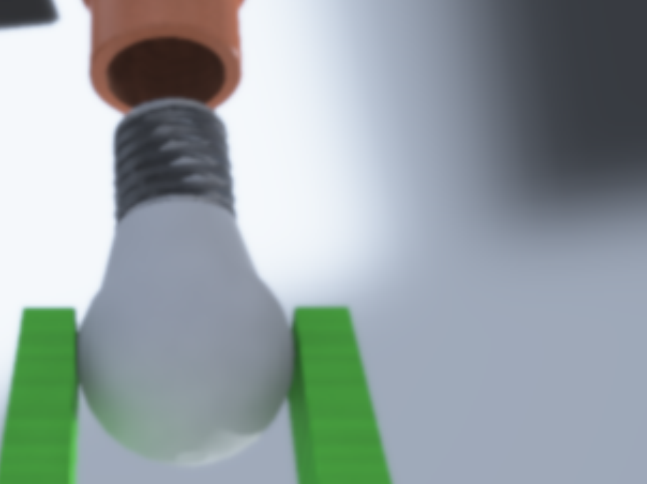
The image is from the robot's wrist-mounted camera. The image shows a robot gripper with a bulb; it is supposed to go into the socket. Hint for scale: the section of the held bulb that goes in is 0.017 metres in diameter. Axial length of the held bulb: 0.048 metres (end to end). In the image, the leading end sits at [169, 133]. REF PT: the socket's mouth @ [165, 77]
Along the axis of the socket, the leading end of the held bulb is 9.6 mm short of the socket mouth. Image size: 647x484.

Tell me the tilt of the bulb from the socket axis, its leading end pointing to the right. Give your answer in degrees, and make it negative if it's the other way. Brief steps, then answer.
Leading end at [169, 133]
30 mm back along its center line: [182, 321]
If it were straight, that would be at [174, 321]
The difference has a component of 8.3 px to the right
At about 7.81 px/mm, that's 8.3 / 7.81 = 1.1 mm
Its tail end leans asin(1.1 / 30) = 2° that way, so its leading end points to the left
So: -2

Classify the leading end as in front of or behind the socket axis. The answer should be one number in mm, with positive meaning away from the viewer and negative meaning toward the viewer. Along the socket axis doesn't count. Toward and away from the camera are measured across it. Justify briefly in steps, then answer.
Leading end at [169, 133], socket at [165, 77]
Gap along the axis ≈ 9.6 mm
Pushed straight in, it lands at [168, 80]
Its miss has a component of 3.1 px away from the viewer
Scale that way ≈ 4.43 px/mm
Offset = 3.1 / 4.43 = 0.7 mm
So: 0.7
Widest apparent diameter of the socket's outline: 121 px
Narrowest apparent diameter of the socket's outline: 78 px
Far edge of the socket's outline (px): [166, 114]
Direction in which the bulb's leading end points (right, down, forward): [-0.04, -0.86, 0.51]
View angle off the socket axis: 50°
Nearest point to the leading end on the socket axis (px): [166, 130]
